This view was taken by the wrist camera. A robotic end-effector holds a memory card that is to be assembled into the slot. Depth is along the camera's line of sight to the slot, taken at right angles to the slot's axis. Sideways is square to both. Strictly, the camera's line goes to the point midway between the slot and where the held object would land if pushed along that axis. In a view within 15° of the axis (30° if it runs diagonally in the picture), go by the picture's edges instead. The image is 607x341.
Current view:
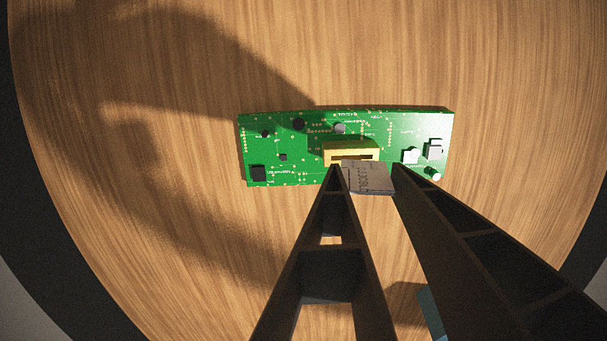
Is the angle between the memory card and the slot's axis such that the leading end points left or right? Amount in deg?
7.6° right
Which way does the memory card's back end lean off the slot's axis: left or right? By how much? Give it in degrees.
7.6° left
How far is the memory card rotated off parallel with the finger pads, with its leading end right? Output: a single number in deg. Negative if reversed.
8.2
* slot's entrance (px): [352, 157]
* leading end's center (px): [363, 161]
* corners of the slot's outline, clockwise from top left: [330, 155], [373, 154], [372, 159], [330, 160]
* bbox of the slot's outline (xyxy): [330, 154, 373, 160]
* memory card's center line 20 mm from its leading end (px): [366, 179]
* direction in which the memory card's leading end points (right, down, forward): [0.14, -0.46, 0.88]
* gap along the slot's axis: 11.9 mm
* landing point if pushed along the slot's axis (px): [358, 153]
